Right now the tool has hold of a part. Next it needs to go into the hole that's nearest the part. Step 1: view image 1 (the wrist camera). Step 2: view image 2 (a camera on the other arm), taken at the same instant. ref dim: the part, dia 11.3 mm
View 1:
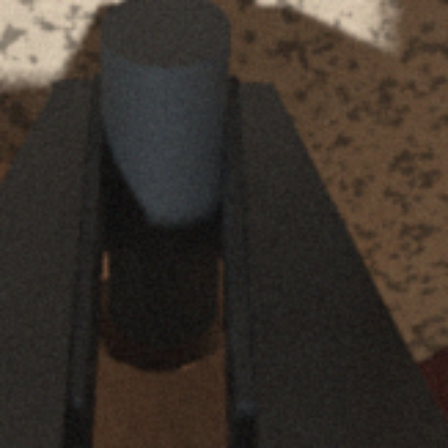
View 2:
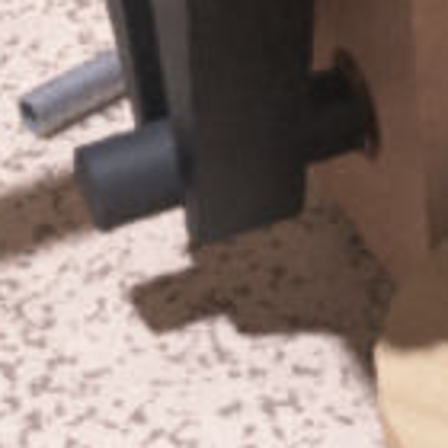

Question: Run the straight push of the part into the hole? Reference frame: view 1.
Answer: Yes. It's lined up and straight, so guide it straight in.
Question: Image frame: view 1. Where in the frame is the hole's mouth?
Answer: (159, 314)
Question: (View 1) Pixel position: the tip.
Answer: (163, 304)
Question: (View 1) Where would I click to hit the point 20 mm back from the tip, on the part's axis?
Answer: (164, 158)
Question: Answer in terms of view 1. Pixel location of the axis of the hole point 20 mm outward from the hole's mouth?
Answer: (161, 169)
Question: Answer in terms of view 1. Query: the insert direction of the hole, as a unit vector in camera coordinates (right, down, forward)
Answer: [-0.02, 0.77, 0.64]
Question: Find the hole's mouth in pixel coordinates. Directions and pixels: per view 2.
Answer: (355, 104)
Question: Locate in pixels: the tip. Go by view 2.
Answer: (347, 107)
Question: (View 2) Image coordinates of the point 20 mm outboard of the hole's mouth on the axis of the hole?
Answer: (209, 150)
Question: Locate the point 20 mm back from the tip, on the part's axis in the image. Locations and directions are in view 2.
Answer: (201, 154)
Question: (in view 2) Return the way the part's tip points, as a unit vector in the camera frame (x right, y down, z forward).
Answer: [0.92, -0.30, 0.26]
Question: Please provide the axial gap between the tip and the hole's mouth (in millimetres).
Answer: 1
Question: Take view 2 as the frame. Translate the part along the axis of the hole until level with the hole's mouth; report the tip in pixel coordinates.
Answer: (354, 105)
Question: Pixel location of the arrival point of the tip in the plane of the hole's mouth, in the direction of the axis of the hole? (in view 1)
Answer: (163, 311)
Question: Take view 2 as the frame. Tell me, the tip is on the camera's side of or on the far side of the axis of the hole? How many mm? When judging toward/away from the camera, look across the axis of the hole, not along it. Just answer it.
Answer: 0 mm
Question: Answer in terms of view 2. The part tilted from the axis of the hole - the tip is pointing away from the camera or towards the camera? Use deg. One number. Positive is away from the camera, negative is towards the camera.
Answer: 0
